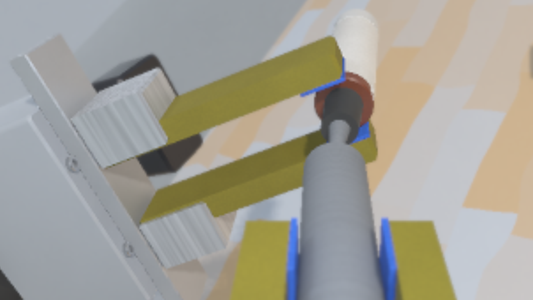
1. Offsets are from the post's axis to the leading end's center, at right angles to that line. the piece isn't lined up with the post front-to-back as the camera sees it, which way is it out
forward, toward the camera
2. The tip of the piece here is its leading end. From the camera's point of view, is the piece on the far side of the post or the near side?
The near side
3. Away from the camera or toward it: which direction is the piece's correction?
Away from the camera.
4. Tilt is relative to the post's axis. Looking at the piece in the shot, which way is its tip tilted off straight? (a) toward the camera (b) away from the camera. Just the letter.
b
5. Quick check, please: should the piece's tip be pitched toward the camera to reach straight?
Yes
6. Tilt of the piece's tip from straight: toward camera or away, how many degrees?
Away, 3°
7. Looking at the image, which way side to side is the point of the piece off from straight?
Left
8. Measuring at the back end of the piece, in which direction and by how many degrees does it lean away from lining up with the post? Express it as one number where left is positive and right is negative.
-6°
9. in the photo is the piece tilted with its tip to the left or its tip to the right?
left
